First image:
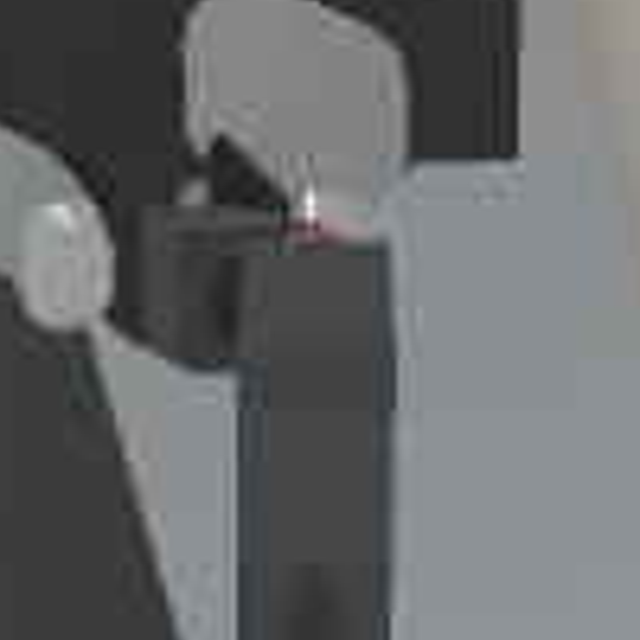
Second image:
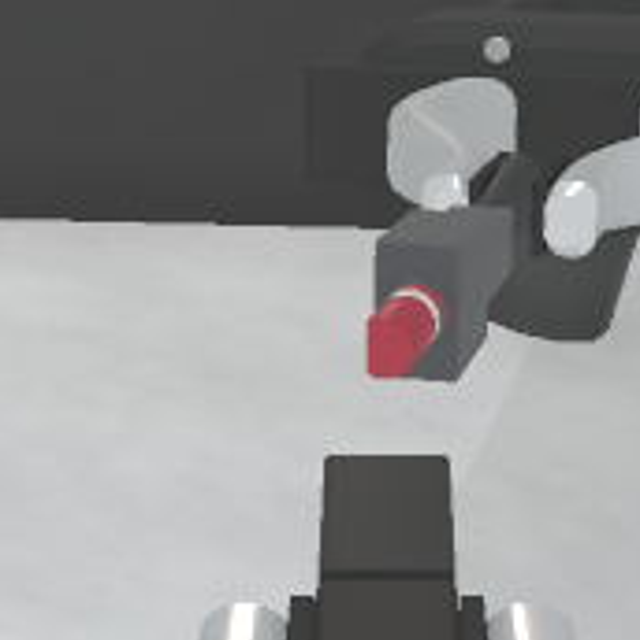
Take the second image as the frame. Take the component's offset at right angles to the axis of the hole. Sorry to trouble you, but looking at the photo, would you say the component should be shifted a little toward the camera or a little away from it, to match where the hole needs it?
away
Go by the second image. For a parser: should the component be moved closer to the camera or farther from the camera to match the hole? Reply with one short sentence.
It should be moved farther from the camera.
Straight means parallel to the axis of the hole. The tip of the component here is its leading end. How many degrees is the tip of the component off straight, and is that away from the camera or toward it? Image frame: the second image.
16°, toward the camera
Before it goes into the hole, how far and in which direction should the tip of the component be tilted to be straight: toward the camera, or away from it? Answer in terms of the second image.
16° away from the camera
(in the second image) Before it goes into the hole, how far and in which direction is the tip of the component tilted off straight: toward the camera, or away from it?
16° toward the camera
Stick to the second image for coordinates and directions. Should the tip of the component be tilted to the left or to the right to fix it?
The tip should be tilted to the right.
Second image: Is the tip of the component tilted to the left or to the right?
The tip is tilted to the left.
